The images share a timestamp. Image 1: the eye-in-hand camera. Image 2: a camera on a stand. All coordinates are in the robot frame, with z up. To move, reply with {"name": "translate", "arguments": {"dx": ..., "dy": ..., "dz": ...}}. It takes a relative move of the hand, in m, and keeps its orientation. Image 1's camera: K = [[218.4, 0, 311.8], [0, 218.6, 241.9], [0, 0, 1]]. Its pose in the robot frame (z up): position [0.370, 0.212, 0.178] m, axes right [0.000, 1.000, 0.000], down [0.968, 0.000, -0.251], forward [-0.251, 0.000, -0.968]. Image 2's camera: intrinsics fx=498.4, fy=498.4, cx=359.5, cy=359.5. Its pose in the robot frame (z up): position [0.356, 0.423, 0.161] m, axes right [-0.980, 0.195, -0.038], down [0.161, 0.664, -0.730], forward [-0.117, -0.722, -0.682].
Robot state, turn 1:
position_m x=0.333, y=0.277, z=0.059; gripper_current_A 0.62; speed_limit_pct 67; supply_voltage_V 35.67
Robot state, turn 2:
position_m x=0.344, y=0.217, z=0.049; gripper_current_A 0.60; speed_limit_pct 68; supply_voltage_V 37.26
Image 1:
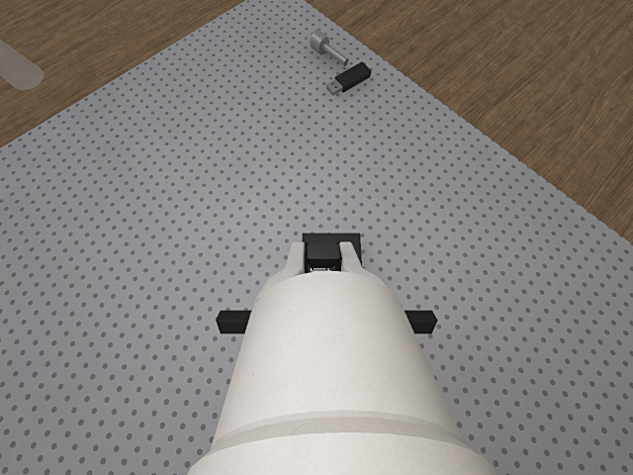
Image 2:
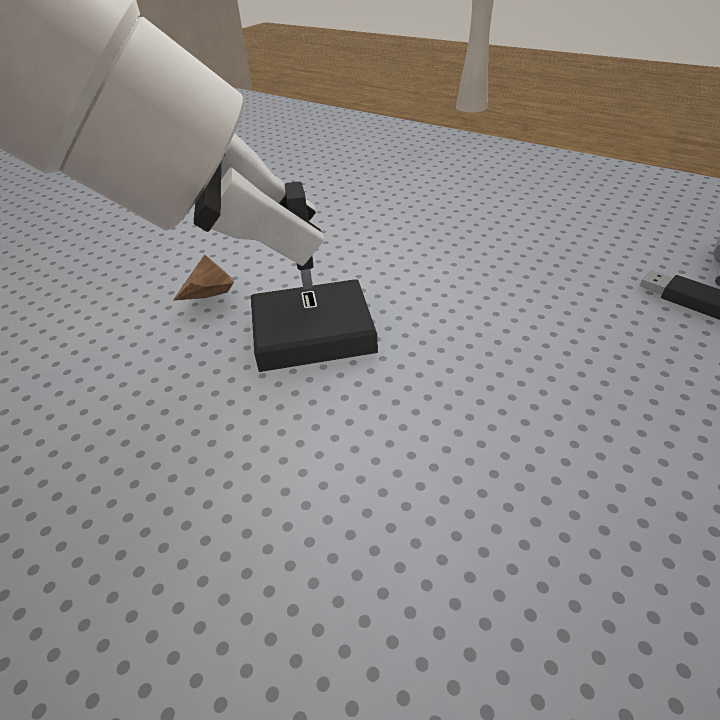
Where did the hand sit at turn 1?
x=0.333, y=0.277, z=0.059
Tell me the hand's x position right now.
0.344
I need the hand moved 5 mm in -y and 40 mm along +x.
{"name": "translate", "arguments": {"dx": 0.040, "dy": -0.005, "dz": 0.000}}
